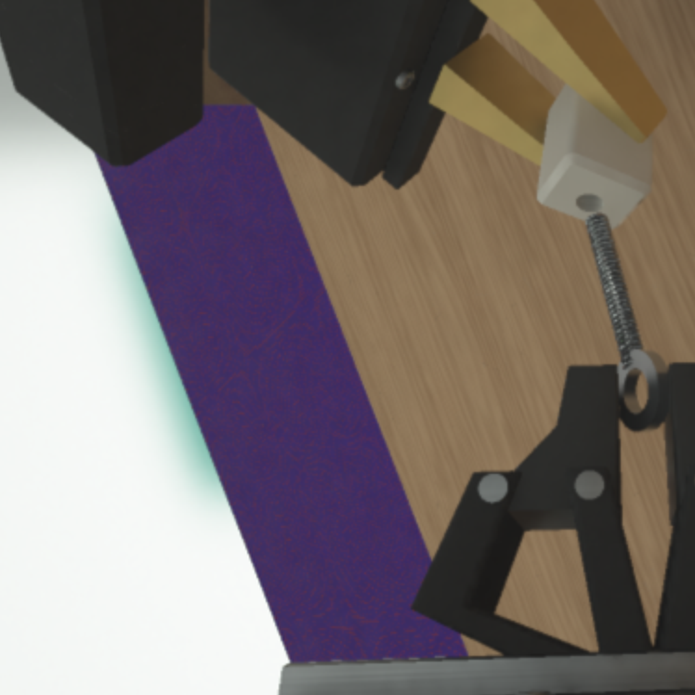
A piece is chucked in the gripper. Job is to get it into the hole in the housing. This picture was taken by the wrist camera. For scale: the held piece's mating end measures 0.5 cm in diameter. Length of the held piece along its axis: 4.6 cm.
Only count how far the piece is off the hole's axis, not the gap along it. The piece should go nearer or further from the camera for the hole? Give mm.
Further, 3.3 mm.
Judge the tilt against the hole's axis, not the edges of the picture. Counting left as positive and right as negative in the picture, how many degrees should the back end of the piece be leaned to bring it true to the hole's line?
17°
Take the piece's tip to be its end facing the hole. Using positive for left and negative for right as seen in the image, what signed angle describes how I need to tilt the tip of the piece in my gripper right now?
-17°
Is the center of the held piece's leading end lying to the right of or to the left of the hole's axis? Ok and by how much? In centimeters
0.17 cm right
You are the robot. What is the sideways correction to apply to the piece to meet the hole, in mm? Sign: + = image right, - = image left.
-1.7 mm
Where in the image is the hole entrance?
(589, 203)
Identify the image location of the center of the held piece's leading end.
(596, 219)
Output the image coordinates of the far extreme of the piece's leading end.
(595, 226)
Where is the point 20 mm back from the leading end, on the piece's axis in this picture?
(618, 302)
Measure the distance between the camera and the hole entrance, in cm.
15.2 cm
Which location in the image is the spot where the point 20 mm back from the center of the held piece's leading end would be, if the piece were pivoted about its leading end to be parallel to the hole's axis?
(588, 303)
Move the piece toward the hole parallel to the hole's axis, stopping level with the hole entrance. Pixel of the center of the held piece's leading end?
(598, 194)
